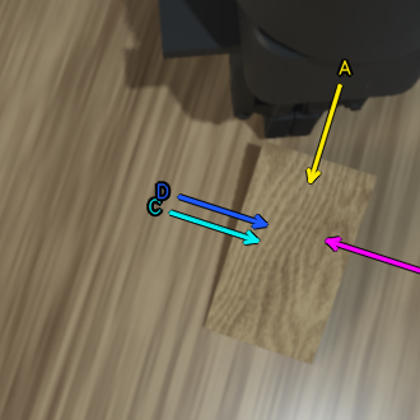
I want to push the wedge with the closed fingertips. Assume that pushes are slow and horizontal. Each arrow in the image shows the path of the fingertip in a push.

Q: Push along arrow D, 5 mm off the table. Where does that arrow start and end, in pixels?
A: From (179, 196) to (265, 224)

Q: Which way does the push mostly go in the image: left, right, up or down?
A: right

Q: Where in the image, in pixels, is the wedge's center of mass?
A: (294, 231)

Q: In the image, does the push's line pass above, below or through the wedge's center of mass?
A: Through it

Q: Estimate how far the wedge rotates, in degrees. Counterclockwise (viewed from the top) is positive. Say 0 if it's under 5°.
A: 0
